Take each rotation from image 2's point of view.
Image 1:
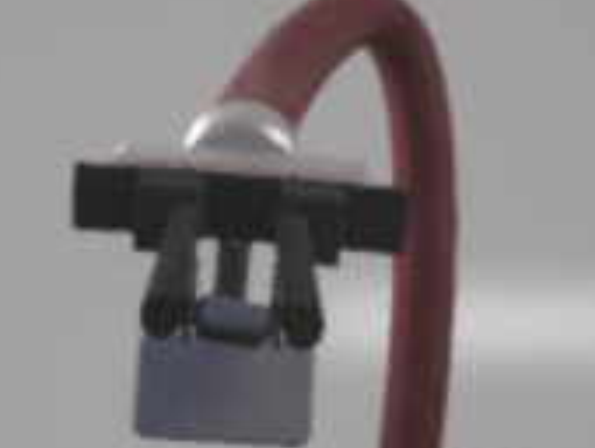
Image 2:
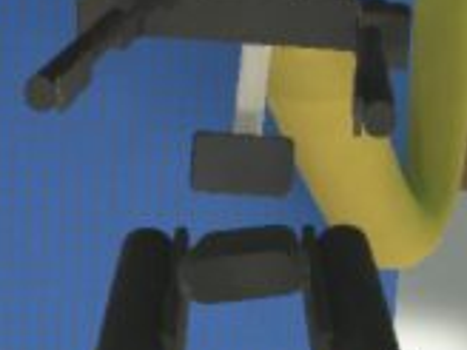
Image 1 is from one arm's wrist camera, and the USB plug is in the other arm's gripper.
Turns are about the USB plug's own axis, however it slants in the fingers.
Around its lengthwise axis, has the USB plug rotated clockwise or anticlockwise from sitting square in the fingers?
Anticlockwise
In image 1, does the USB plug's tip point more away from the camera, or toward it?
Toward
